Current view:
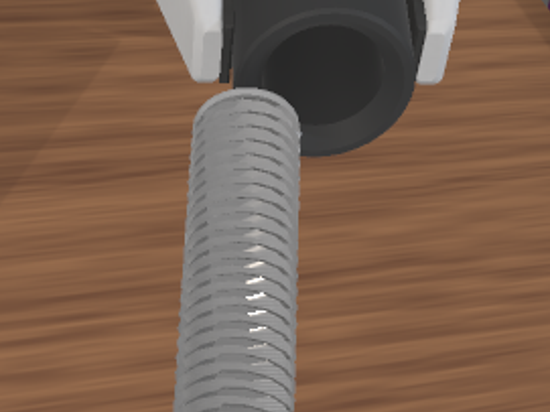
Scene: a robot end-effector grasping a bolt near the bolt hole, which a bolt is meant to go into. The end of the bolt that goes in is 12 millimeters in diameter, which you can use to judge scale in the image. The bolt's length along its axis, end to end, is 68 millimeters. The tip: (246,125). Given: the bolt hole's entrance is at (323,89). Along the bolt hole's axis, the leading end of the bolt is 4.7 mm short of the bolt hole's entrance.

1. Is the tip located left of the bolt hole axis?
yes
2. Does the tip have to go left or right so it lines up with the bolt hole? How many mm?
right, 8.7 mm
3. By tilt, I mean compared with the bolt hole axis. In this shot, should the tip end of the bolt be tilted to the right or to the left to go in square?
It should be tilted to the left.
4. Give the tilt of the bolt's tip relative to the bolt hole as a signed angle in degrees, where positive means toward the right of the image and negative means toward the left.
+4°
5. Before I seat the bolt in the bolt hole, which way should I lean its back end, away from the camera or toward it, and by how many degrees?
Toward the camera, by 5 degrees.
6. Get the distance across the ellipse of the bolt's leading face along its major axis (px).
105 px
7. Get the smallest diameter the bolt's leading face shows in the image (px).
77 px
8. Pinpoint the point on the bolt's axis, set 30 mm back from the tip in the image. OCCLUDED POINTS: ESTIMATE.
(236,351)
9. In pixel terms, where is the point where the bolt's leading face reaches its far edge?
(250,162)
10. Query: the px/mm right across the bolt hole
9.2
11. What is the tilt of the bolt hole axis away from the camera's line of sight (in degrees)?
40°
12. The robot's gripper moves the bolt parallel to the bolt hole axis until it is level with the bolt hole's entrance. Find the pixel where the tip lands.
(244,96)
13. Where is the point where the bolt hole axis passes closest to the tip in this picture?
(326,118)
